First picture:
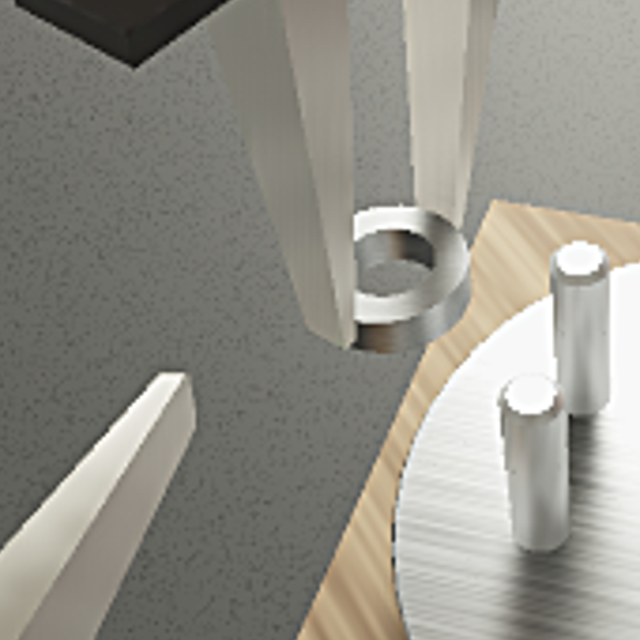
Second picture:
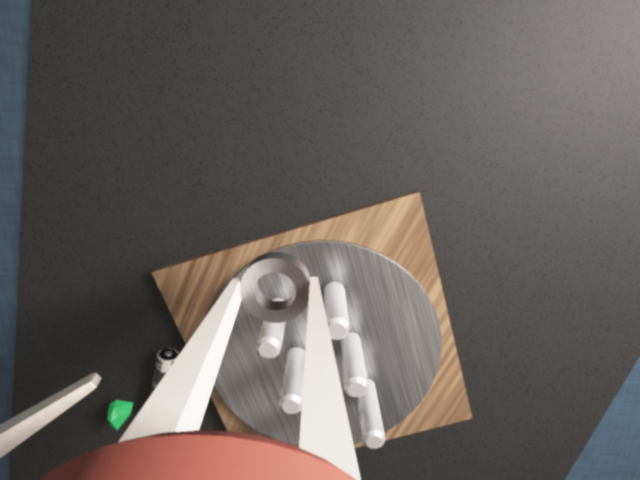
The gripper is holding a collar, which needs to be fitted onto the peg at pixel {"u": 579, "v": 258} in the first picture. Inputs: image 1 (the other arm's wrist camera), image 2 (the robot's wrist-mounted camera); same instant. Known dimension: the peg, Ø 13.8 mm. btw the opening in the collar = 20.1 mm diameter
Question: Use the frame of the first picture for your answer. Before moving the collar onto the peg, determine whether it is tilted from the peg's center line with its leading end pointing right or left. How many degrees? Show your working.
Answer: Leading end at x=394, y=293
10 mm back along its center line: x=387, y=261
If it were straight, that would be at x=387, y=261
The difference has a component of 0.0 px left
At about 4.8 px/mm, that's 0.0 / 4.8 = 0.0 mm
Its back end leans asin(0.0 / 10) = 0° that way
So: 0°

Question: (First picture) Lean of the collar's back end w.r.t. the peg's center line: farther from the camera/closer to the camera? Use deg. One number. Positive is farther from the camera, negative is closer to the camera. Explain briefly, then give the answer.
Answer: If it were straight, the collar would be seen about 43° from end-on
It's seen about 43° from end-on
Its back end leans 43 - 43 = 0°
So: 0

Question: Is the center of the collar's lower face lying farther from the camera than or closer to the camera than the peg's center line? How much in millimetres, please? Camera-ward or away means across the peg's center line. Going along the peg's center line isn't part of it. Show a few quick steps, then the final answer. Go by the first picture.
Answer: The first picture: leading end at x=394, y=293, peg at x=579, y=258
The second picture: leading end at x=277, y=283, peg at x=336, y=330
Let g be the gap along the axis, d the offset away from the first picture's camera, and s the offset to the right in the first picture
s ≈ -41.2 mm
In the first picture it looks -6.2 mm out along the axis: 0.69 g + 0.71 d + 0.08 s = -6.2
In the second picture it looks -25.3 mm out along the axis: 0.51 g - 0.5 d + 0.7 s = -25.3
Solving: g = 1.5 mm, d = -5.5 mm
So: Closer, 5.5 mm

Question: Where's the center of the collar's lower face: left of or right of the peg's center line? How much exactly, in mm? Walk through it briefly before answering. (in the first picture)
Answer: Leading end at x=394, y=293, peg at x=579, y=258
Gap along the axis ≈ 1.4 mm
Pushed straight on, it lands at x=394, y=298
Its miss has a component of 187.3 px left
Scale that way ≈ 4.55 px/mm
Offset = 187.3 / 4.55 = 41.2 mm
So: Left, 41.2 mm
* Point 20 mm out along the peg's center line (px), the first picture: x=576, y=193
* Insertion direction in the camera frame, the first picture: [0.01, 0.70, 0.72]
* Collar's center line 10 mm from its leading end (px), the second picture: x=275, y=291
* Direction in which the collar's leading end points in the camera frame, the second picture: [-0.01, -0.30, 0.96]
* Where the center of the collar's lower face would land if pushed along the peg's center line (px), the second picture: x=277, y=282

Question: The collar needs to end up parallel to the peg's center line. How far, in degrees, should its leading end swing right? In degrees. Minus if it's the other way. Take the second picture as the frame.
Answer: 0
